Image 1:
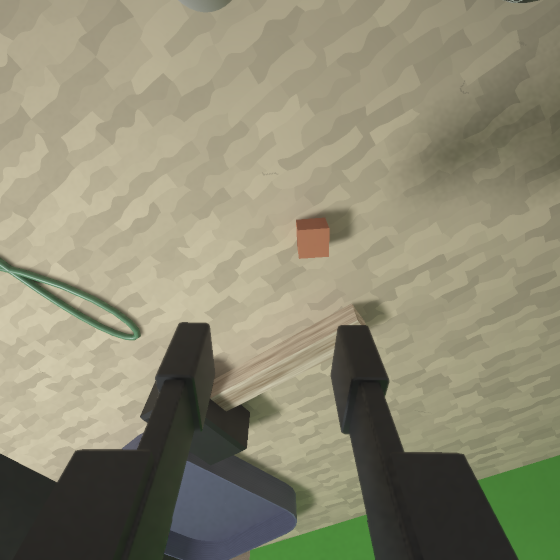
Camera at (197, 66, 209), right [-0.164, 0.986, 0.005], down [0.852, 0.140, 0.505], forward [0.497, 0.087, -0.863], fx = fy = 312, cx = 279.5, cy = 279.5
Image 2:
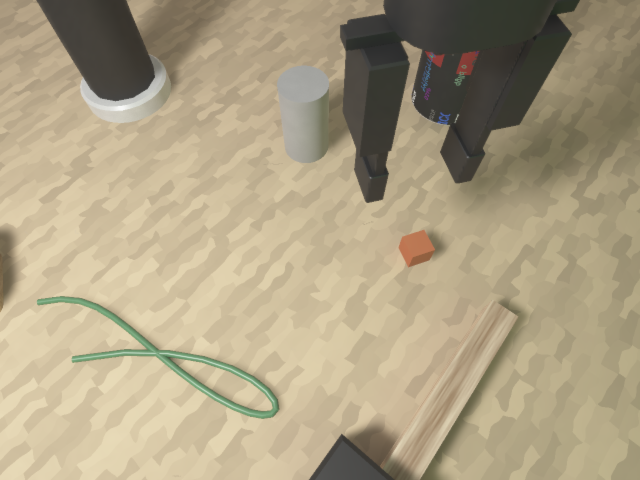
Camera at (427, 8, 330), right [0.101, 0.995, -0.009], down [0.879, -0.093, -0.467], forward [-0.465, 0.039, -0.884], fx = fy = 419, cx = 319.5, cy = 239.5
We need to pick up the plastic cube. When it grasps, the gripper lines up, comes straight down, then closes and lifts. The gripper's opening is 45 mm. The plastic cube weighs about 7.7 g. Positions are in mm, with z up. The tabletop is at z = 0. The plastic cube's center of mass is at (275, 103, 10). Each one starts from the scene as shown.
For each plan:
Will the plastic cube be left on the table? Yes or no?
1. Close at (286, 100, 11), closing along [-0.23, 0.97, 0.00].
No
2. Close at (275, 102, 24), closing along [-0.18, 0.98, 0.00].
Yes
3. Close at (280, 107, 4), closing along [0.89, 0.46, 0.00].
No
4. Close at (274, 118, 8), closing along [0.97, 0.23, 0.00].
No
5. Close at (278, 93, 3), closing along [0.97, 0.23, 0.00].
No
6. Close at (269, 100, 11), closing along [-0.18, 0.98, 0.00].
No
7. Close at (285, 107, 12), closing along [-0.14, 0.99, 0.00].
No
